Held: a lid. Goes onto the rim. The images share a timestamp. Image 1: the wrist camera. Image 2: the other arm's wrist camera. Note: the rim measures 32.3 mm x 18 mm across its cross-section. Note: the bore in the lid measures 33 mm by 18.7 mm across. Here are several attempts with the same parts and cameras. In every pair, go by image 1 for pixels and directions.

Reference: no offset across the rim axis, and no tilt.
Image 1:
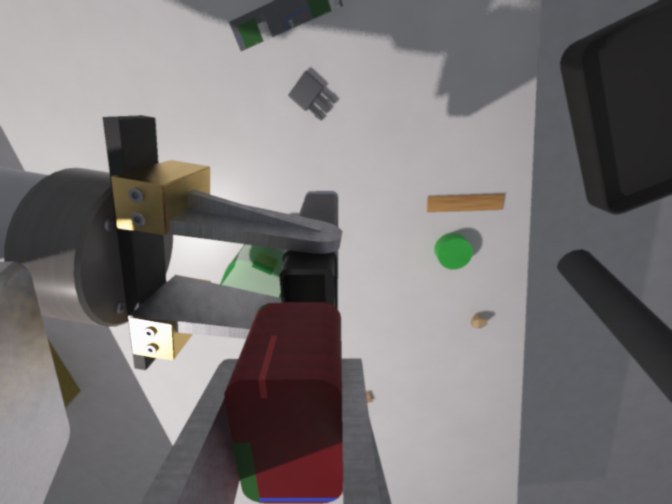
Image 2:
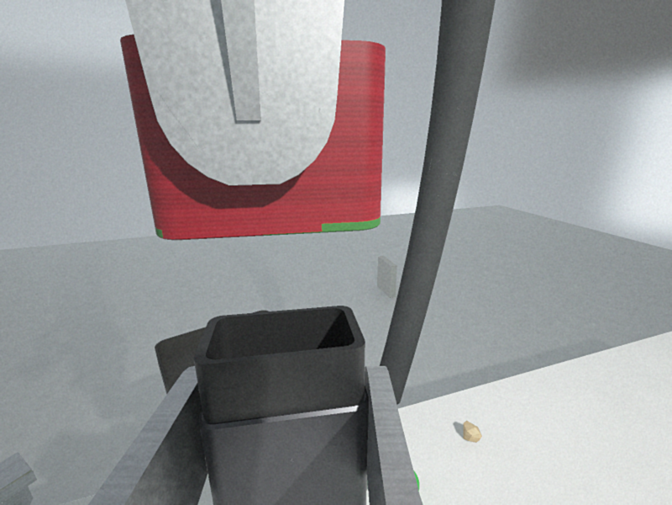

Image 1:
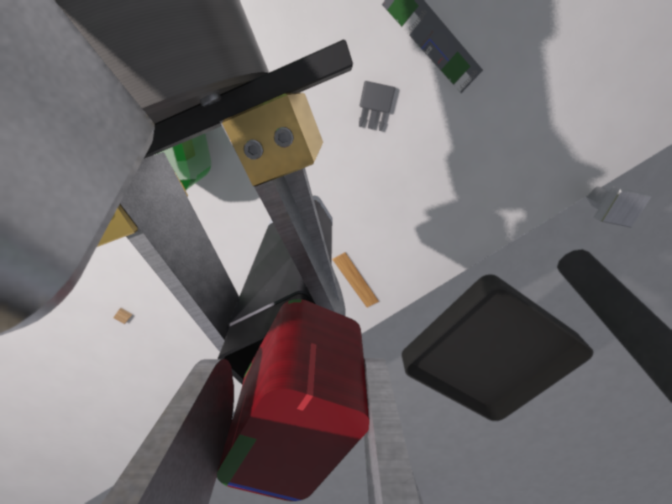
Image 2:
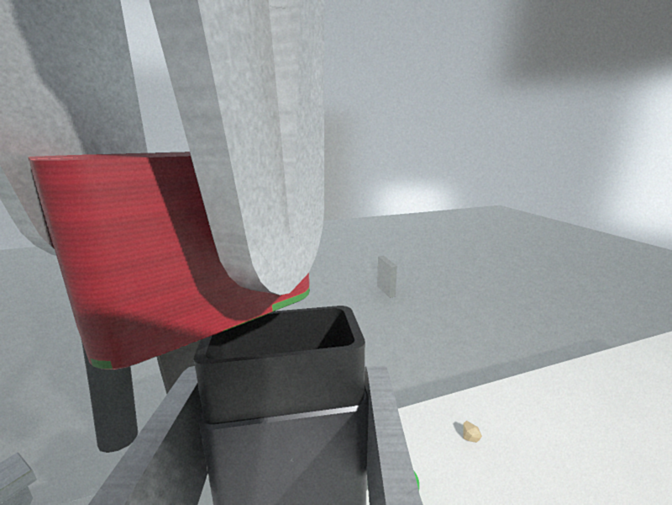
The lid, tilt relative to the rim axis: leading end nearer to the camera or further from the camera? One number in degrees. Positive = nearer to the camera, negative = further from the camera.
0

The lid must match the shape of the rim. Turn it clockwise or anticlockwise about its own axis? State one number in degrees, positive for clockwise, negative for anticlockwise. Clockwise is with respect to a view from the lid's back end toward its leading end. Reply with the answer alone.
33

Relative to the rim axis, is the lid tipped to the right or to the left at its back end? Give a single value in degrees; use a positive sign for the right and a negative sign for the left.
0

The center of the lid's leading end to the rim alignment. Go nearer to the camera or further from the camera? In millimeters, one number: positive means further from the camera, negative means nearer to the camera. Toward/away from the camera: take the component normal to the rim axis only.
11.7

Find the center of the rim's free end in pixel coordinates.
(272, 357)

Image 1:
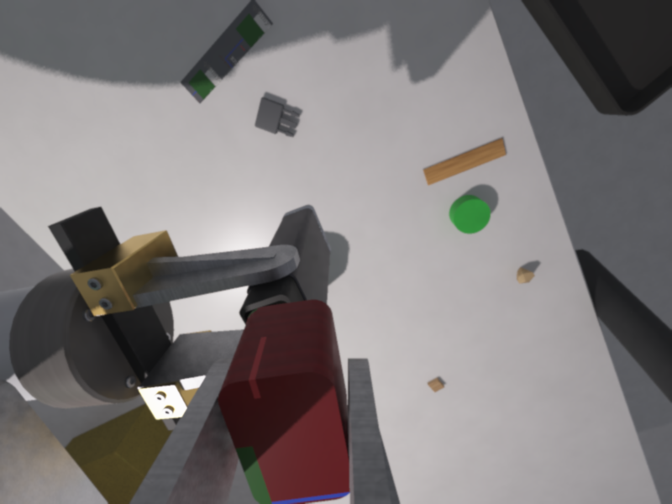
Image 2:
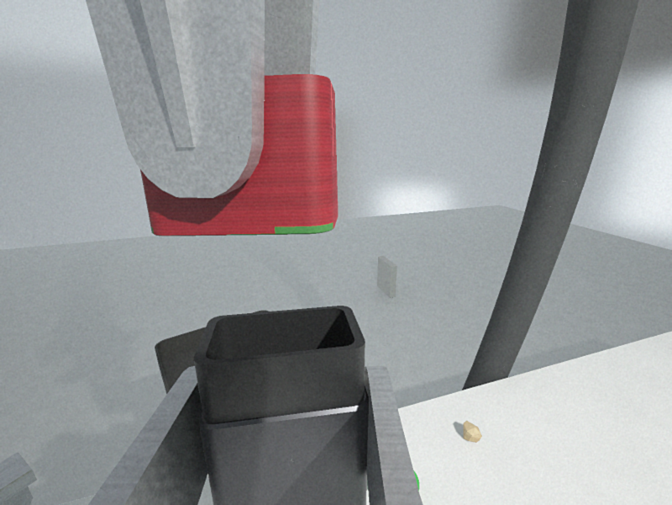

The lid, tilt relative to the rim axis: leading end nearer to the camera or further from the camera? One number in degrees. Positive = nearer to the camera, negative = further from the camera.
-2

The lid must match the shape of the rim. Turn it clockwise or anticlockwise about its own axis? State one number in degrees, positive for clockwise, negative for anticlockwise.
-13

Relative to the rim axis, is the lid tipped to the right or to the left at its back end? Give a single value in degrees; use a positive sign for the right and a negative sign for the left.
2

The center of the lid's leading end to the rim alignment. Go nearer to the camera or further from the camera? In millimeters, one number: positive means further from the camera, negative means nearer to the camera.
10.5

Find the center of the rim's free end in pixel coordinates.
(281, 338)

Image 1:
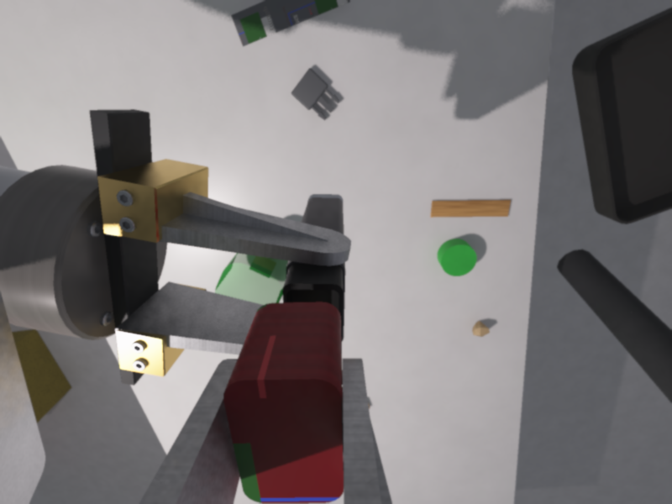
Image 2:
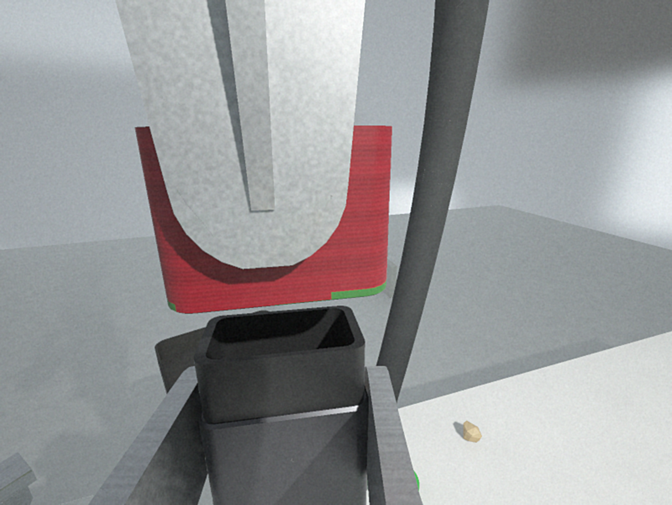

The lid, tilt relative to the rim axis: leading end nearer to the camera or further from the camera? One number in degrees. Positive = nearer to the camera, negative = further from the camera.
0

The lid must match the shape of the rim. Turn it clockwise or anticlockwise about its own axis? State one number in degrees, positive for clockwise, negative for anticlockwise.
2

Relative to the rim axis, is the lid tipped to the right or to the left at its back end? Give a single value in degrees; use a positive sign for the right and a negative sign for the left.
0

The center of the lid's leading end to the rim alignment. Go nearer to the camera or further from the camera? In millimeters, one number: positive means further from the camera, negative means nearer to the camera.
-0.9

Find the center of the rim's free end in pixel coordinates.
(313, 329)

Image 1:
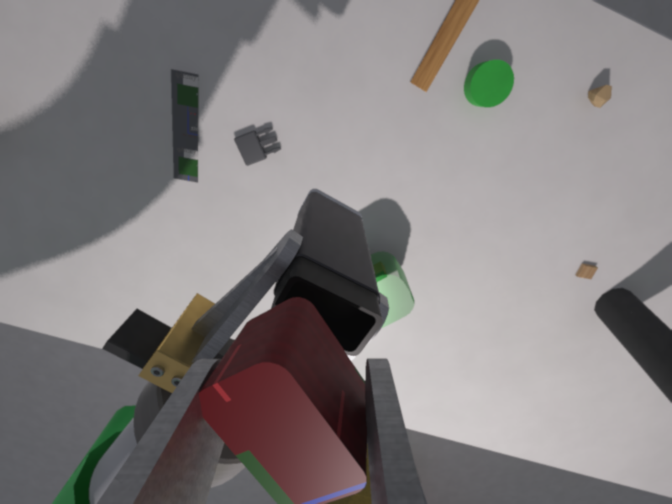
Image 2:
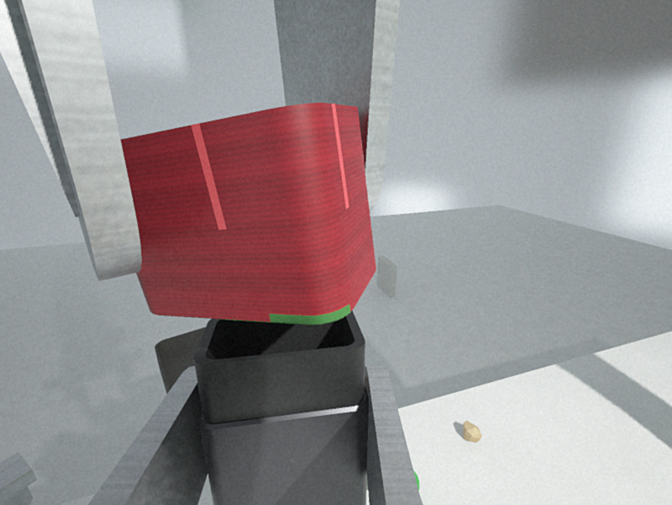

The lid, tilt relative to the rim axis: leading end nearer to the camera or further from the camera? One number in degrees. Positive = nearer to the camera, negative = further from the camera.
-4

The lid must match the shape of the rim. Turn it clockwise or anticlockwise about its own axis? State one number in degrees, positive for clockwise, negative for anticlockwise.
-29

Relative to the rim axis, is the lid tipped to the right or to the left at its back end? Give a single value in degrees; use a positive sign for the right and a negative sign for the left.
-7

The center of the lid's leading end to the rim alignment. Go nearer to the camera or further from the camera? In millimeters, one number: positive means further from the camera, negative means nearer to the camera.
-5.4

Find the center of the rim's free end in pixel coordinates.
(326, 318)
